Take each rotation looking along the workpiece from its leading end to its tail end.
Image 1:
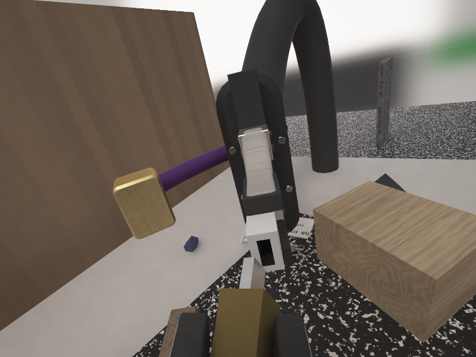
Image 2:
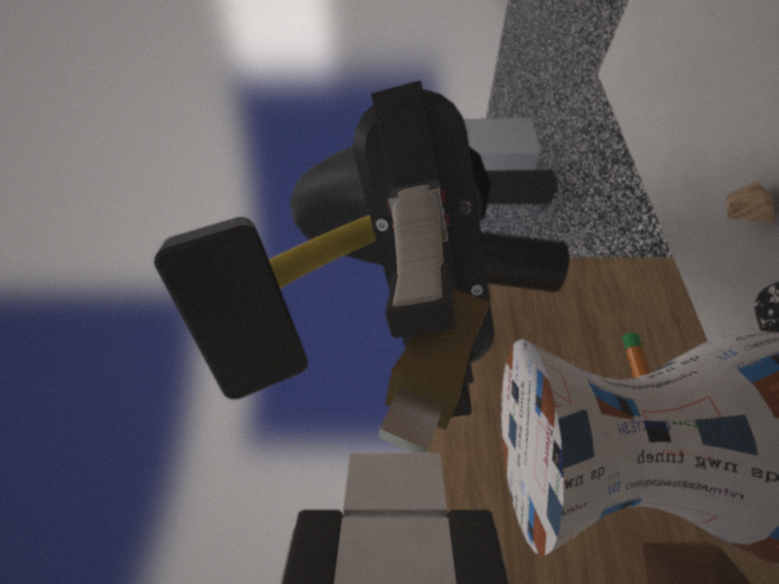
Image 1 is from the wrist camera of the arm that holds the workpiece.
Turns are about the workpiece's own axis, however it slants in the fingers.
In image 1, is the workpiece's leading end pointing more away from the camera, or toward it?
away

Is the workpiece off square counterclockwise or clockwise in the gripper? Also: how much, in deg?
clockwise, 25°

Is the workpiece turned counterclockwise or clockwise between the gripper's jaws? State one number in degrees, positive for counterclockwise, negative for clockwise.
-25
